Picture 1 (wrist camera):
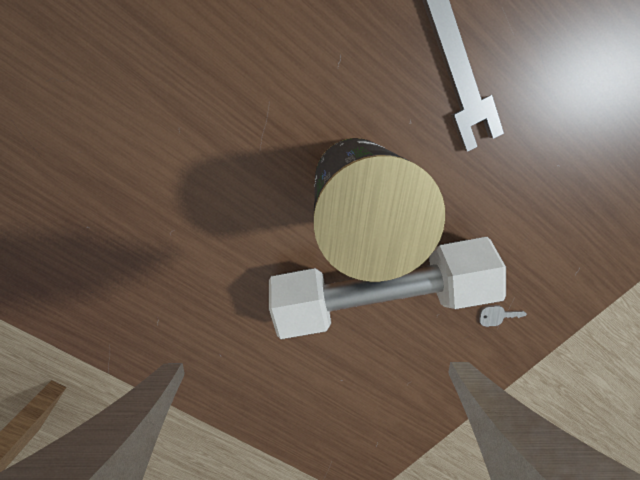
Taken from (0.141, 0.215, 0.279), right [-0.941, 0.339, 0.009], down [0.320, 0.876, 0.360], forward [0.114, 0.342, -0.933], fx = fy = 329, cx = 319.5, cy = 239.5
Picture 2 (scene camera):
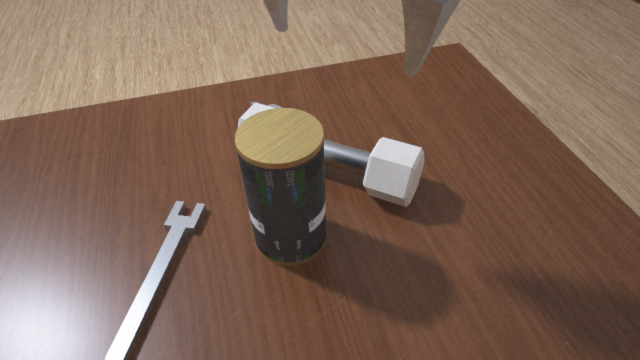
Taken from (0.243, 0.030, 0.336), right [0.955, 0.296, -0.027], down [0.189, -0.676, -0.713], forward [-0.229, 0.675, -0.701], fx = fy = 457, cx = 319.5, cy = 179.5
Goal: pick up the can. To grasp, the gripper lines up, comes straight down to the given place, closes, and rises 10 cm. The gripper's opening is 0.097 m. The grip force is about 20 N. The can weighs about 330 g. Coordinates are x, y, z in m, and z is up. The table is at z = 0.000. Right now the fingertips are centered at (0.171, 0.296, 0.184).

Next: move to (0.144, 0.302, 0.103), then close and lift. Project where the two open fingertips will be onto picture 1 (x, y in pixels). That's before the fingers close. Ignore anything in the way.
(281, 263) and (444, 263)

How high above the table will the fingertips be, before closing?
0.103 m

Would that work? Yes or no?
No
